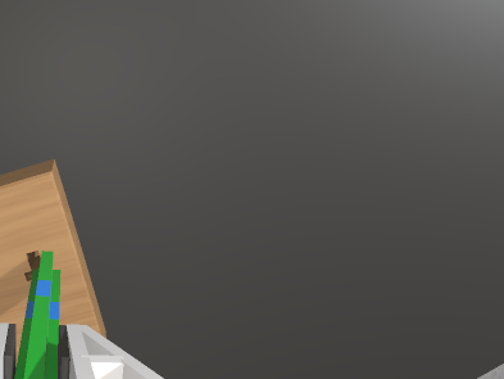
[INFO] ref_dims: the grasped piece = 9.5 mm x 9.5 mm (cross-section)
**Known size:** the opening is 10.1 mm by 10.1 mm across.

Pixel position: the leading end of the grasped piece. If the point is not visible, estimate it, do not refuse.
(47, 264)
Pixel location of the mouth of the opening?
(36, 265)
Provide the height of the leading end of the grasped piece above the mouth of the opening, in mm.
1.6 mm
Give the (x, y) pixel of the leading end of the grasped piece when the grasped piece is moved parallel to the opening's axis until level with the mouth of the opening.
(47, 262)
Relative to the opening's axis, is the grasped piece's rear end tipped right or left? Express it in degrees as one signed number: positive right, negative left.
0
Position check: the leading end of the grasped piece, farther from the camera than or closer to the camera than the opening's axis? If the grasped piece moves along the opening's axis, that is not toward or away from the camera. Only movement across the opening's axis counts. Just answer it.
Closer
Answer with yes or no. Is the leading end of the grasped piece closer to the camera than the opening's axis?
Yes
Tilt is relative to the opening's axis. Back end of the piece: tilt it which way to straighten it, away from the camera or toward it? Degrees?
Away from the camera, 2°
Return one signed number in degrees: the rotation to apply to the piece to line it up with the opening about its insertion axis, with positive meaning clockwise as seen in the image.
-19
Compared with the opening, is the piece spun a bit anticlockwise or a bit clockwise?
clockwise
